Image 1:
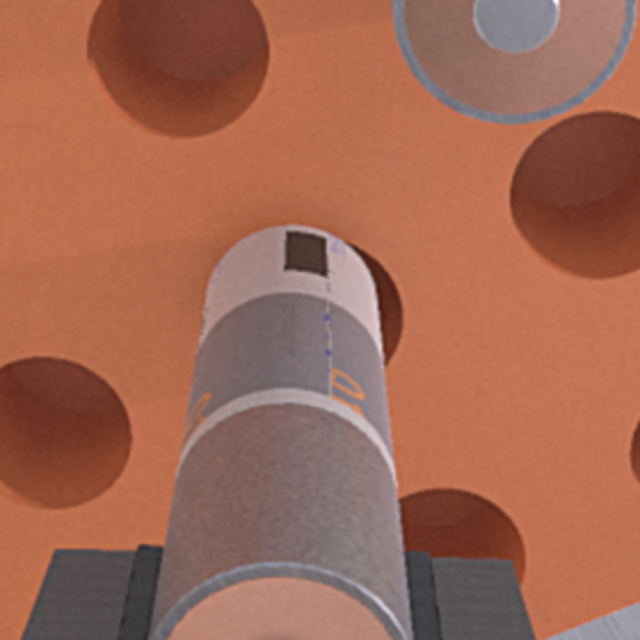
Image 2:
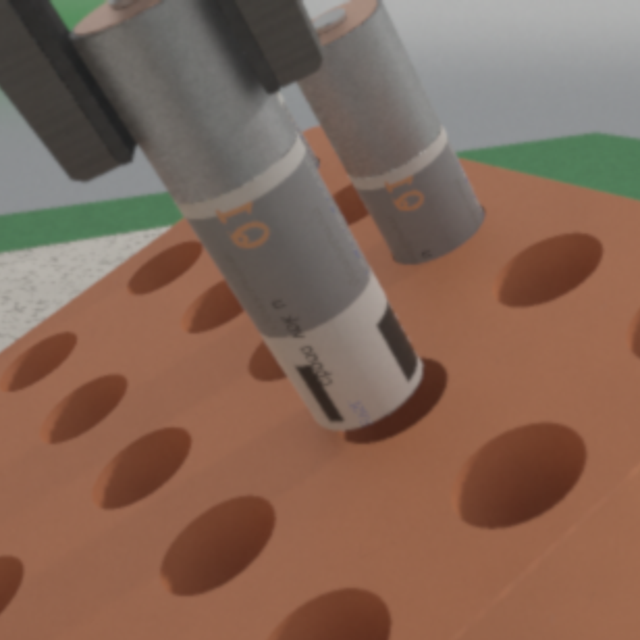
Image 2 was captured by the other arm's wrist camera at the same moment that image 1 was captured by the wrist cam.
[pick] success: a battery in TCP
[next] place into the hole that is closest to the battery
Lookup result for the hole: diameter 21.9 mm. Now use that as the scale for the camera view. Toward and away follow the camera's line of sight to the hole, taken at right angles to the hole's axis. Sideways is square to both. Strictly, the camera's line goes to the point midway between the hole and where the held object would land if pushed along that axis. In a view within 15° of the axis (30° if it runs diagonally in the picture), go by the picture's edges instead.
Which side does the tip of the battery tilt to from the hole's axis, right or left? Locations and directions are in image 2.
left
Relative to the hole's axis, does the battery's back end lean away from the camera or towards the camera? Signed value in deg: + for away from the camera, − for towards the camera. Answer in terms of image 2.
1
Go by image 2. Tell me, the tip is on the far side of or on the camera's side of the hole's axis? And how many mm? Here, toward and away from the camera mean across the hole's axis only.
far side, 3.3 mm
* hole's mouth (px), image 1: (316, 318)
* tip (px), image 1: (291, 304)
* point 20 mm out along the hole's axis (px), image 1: (312, 398)
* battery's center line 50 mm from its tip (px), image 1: (284, 537)
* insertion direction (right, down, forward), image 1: [0.02, -0.25, 0.97]
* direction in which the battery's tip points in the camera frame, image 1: [-0.01, -0.23, 0.97]
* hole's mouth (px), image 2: (390, 399)
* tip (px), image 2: (368, 391)
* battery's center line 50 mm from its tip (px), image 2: (215, 132)
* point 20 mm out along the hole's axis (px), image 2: (334, 309)
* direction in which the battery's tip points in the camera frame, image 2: [0.36, 0.70, 0.62]
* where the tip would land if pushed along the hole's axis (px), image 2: (373, 398)
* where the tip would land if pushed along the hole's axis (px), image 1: (291, 298)
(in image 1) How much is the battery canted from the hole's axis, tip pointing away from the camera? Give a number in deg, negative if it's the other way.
1
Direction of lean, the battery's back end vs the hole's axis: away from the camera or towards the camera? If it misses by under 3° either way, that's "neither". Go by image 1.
neither
